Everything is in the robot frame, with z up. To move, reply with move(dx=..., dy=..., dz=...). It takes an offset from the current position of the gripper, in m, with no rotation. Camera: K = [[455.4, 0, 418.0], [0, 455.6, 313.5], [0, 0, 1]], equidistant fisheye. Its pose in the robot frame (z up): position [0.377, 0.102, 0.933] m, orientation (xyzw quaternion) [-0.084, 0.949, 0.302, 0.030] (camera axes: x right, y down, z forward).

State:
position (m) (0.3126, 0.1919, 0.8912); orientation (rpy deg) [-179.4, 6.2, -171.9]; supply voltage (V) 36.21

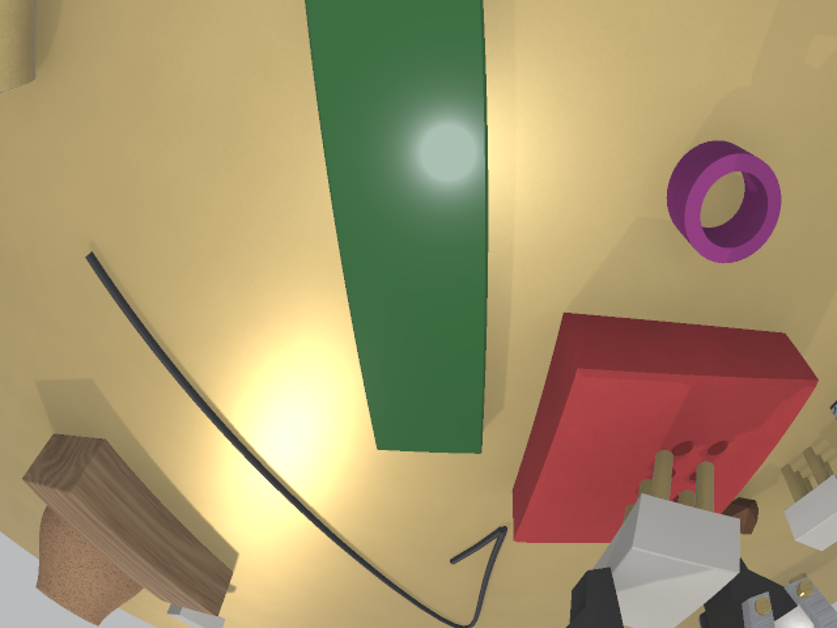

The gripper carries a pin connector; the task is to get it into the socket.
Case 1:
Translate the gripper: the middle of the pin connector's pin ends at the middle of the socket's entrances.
move(dx=-0.0079, dy=0.0008, dz=-0.0056)
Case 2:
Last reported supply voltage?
36.21 V
